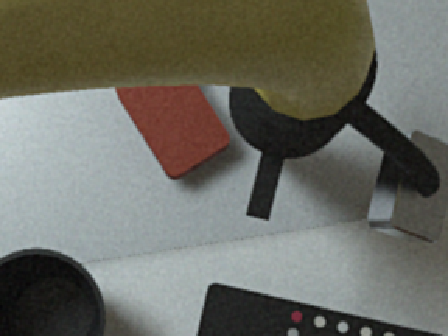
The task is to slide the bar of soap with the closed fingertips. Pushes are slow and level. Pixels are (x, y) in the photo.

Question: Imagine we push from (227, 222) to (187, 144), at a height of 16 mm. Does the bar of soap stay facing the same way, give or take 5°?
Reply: Yes.
